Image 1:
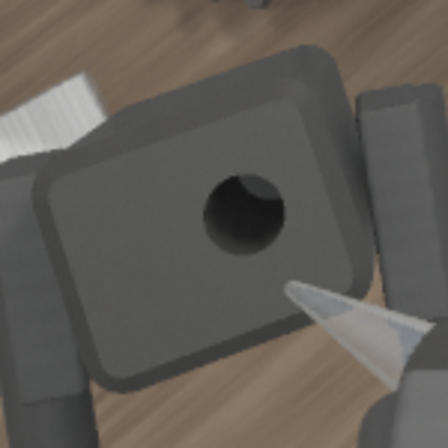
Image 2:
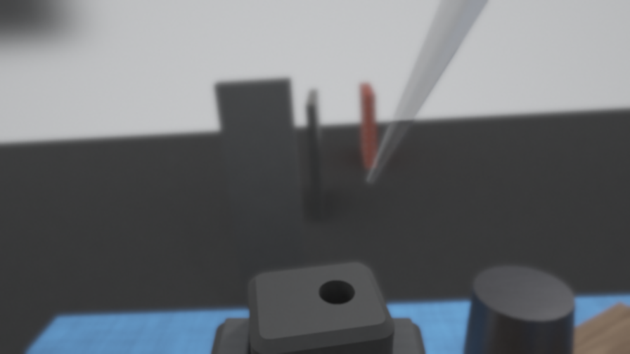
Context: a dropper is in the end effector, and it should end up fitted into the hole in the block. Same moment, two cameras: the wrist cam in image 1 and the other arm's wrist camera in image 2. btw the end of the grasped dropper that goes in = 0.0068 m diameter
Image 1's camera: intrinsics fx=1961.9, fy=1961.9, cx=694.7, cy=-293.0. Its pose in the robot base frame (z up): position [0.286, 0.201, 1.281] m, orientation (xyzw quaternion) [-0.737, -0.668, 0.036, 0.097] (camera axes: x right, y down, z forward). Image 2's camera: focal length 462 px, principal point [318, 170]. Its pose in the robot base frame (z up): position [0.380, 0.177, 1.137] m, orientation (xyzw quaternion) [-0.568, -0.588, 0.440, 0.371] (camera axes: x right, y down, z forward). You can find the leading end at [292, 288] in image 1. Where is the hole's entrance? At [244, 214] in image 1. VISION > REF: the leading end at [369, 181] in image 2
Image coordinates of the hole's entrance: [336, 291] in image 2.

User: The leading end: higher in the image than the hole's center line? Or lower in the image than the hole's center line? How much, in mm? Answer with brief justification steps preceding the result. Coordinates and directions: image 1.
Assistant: Leading end at [292, 288], hole at [244, 214]
Gap along the axis ≈ 28.2 mm
Pushed straight in, it lands at [309, 233]
Its miss has a component of 20.1 px toward the bottom of the picture
Scale that way ≈ 10.35 px/mm
Offset = 20.1 / 10.35 = 1.9 mm
Final answer: Lower, 1.9 mm
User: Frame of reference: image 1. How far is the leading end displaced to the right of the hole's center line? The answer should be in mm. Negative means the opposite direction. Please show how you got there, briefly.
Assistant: Leading end at [292, 288], hole at [244, 214]
Gap along the axis ≈ 28.2 mm
Pushed straight in, it lands at [309, 233]
Its miss has a component of 65.3 px to the right
Scale that way ≈ 10.34 px/mm
Offset = 65.3 / 10.34 = 6.3 mm
Final answer: 6.3
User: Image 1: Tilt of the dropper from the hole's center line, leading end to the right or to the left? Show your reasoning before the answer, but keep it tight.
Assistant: Leading end at [292, 288]
20 mm back along its center line: [378, 338]
If it were straight, that would be at [276, 340]
The difference has a component of 102.1 px to the right
At about 13.5 px/mm, that's 102.1 / 13.5 = 7.6 mm
Its tail end leans asin(7.6 / 20) = 22° that way, so its leading end points to the left
Final answer: Left
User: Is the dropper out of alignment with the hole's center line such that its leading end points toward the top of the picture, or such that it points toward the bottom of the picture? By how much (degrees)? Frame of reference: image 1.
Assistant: Up, 1°
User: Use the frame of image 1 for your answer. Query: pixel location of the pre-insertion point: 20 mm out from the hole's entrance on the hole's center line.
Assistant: [225, 250]
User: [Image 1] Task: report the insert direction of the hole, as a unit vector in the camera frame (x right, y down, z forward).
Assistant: [-0.14, 0.10, 0.99]
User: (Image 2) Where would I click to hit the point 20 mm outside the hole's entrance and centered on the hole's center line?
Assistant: [336, 212]
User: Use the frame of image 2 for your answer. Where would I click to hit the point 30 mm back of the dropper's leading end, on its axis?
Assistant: [449, 26]
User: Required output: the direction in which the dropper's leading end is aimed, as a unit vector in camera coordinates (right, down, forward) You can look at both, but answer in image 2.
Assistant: [-0.36, 0.80, 0.48]
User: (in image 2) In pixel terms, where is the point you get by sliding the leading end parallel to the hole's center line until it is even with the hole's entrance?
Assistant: [365, 301]
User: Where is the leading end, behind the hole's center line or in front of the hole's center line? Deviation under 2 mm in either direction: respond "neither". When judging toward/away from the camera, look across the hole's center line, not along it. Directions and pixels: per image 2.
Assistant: In front
